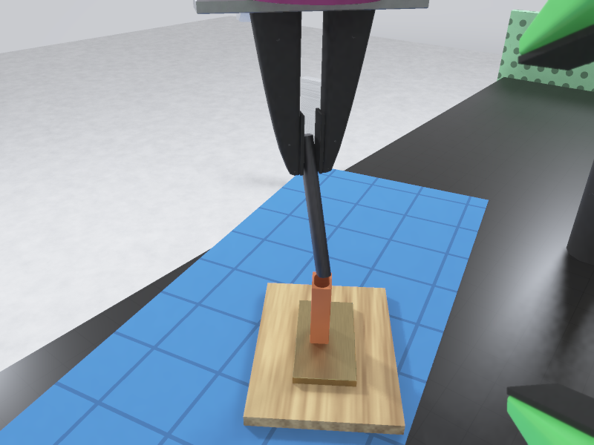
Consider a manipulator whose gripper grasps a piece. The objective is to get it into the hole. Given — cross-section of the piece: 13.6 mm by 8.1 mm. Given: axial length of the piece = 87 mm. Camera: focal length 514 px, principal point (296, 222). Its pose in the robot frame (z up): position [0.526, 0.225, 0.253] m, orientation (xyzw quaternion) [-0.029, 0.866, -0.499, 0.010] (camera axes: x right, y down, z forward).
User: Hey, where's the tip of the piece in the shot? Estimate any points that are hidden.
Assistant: (323, 274)
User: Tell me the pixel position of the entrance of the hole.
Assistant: (321, 280)
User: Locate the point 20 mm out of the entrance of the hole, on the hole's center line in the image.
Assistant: (323, 253)
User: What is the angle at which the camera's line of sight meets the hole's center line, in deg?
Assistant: 54°
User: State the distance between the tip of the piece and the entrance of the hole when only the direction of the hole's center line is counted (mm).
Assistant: 5.2 mm
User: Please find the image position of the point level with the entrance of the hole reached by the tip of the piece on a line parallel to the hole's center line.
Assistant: (323, 280)
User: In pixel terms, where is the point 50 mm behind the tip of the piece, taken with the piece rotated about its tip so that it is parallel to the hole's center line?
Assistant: (326, 203)
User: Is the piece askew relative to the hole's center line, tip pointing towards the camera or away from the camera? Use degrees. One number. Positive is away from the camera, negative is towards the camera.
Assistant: -14
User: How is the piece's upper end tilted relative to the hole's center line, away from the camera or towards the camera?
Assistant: Away
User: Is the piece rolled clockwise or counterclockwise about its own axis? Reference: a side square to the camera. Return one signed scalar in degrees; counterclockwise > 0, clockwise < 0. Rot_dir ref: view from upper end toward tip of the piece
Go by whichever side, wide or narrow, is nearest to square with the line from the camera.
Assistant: 13
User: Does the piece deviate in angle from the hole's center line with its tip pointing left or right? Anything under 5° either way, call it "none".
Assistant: Right
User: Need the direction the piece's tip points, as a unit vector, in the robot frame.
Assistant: [-0.16, 0.24, -0.96]
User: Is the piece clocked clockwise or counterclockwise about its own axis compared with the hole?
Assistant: Counterclockwise
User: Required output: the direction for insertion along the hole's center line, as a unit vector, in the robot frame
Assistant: [0.00, 0.00, -1.00]
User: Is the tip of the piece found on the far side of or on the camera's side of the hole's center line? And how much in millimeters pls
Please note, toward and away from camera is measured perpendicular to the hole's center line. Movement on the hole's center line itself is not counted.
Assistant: Camera's side, 0.4 mm
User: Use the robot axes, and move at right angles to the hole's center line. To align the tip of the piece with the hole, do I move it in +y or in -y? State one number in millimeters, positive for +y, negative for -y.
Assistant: -0.5
